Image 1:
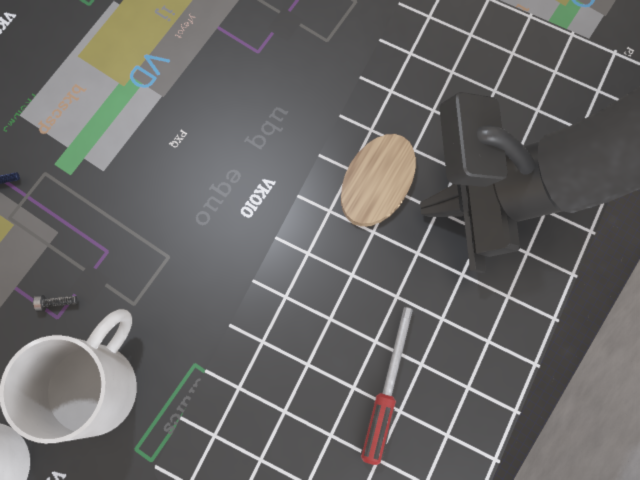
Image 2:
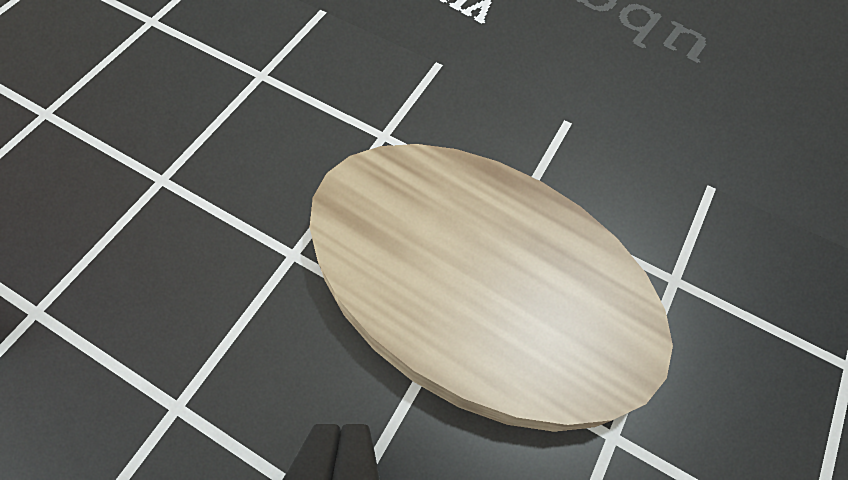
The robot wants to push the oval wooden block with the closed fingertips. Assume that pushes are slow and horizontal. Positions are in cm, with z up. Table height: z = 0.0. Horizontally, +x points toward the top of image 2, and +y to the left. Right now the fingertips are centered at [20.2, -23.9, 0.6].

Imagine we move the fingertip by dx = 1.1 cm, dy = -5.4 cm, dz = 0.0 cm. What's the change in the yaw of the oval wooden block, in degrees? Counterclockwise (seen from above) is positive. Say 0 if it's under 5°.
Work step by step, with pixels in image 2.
The push goes from [342, 451] to [578, 400].
In image 2, it goes mostly right.
The center of mass is at [479, 276].
The push's line passes below the center of mass.
Pushing right, below the center of mass, turns it counterclockwise.
Answer: 16

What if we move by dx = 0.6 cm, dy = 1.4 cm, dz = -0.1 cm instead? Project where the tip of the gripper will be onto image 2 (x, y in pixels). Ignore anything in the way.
[283, 423]
